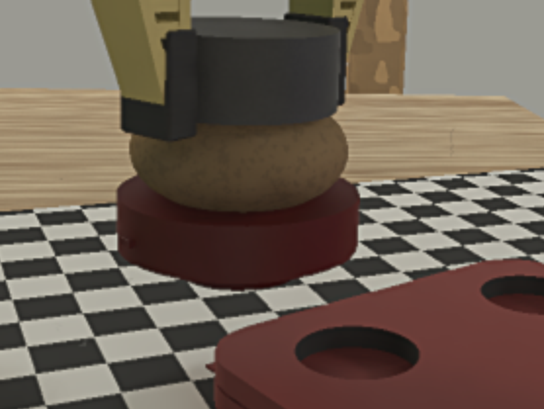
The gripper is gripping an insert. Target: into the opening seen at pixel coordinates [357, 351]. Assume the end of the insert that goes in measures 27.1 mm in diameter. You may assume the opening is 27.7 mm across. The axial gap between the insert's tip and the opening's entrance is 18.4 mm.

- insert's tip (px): (239, 269)
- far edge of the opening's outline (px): (354, 325)
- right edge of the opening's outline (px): (419, 352)
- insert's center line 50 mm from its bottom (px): (242, 35)
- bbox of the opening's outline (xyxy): [294, 325, 419, 380]
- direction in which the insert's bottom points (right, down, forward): [-0.05, 0.97, 0.24]
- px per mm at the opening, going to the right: 4.5
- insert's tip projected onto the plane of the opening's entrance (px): (238, 348)
